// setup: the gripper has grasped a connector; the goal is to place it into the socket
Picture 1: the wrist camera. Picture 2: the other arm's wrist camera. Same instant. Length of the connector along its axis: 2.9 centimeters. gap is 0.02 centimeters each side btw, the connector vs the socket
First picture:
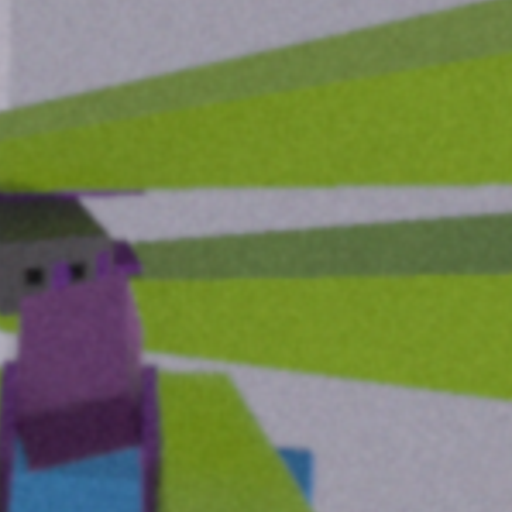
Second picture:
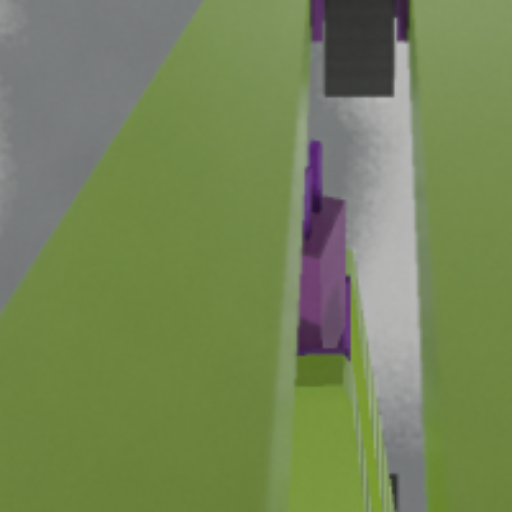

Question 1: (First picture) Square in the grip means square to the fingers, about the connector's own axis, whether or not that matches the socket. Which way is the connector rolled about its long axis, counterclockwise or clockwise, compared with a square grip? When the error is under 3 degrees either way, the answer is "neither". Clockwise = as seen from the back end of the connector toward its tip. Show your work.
Across its tip, its midline runs from [55, 269] to [111, 255]
Square in the fingers, that would run from [54, 261] to [112, 263]
So it's rolled about 17° counterclockwise
=> counterclockwise
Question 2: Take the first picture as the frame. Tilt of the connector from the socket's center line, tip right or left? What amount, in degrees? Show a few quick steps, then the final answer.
Tip at [83, 262]
20 mm back along its center line: [80, 374]
If it were straight, that would be at [171, 369]
The difference has a component of 88.0 px left
At about 13.7 px/mm, that's 88.0 / 13.7 = 6.4 mm
Its back end leans asin(6.4 / 20) = 19° that way, so its tip points right
=> right, 19 degrees
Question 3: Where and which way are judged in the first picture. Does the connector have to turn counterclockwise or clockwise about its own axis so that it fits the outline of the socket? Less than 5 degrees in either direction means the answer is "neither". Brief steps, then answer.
Across its tip, its midline runs from [55, 269] to [111, 255]
Matched to the socket, that would run from [54, 261] to [112, 263]
So it's rolled about 17° counterclockwise
=> clockwise
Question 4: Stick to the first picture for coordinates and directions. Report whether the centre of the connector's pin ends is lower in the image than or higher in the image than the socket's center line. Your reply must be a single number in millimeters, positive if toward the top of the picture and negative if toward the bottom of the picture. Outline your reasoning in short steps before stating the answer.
Tip at [83, 262], socket at [55, 275]
Gap along the axis ≈ 8.7 mm
Pushed straight in, it lands at [49, 222]
Its miss has a component of 53.7 px toward the top of the picture
Scale that way ≈ 11.28 px/mm
Offset = 53.7 / 11.28 = 4.8 mm
=> +4.8
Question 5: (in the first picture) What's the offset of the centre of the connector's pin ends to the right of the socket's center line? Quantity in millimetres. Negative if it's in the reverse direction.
-0.4
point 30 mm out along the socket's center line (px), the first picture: [182, 436]
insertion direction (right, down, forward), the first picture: [-0.34, -0.41, 0.84]
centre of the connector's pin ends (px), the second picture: [309, 157]
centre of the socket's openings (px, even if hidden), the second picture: [359, 75]
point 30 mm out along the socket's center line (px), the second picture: [358, 352]
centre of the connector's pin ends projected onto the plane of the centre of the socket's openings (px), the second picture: [308, 72]
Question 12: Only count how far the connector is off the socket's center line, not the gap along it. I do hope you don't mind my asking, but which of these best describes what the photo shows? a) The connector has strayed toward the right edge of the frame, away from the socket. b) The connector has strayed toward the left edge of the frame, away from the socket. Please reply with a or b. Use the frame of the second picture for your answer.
b
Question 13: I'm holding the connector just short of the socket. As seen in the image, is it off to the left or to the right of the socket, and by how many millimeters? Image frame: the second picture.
To the left, 4.7 mm
